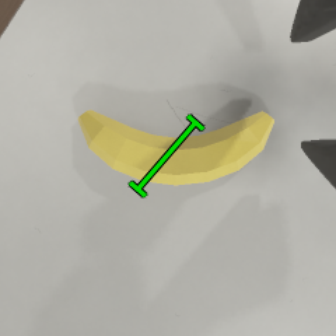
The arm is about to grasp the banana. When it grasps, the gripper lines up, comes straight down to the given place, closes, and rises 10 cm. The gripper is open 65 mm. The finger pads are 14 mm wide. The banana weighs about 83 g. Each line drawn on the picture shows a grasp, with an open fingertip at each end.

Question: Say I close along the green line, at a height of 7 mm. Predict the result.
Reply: It's held firmly, and lifts cleanly.
